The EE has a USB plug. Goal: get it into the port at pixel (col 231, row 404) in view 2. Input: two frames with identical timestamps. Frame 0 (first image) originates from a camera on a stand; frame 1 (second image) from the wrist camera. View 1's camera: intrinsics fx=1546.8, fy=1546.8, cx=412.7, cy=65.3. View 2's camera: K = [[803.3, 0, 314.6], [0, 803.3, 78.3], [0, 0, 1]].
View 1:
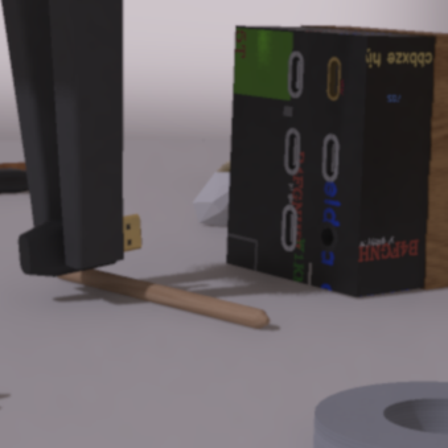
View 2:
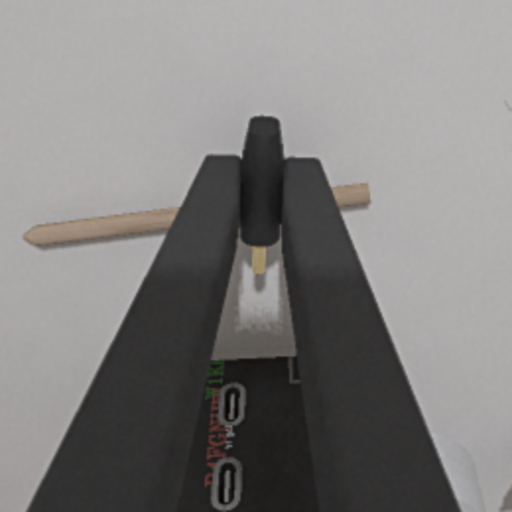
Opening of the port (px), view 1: (289, 228)
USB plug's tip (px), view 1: (139, 231)
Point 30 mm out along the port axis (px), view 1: (188, 238)
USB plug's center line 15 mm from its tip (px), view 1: (79, 243)
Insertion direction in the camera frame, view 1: [0.72, 0.00, 0.69]
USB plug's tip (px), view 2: (258, 263)
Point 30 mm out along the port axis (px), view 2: (220, 294)
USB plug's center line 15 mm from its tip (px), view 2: (261, 192)
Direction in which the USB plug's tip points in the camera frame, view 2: [-0.06, 0.94, 0.33]
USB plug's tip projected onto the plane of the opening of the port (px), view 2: (269, 406)
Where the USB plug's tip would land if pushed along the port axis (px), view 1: (269, 219)
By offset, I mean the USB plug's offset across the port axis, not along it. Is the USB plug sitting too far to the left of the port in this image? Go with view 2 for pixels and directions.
No
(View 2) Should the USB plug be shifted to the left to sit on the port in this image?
Yes
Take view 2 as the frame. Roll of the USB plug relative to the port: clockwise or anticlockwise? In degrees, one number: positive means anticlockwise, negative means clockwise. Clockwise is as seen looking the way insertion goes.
0
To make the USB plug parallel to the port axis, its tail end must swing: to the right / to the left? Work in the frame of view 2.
Left
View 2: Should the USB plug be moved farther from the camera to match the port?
Yes
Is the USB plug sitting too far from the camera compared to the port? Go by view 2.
No
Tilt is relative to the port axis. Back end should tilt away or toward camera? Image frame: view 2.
toward
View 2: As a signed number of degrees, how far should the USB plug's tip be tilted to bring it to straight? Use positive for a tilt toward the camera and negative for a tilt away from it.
-6°
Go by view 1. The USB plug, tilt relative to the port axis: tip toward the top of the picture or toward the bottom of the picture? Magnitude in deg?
6° up
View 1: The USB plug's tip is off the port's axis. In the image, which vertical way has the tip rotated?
Up
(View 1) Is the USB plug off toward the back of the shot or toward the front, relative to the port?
Toward the back
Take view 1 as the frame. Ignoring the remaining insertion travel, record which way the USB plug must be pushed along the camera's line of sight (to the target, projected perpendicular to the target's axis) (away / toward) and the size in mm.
Toward, 8 mm
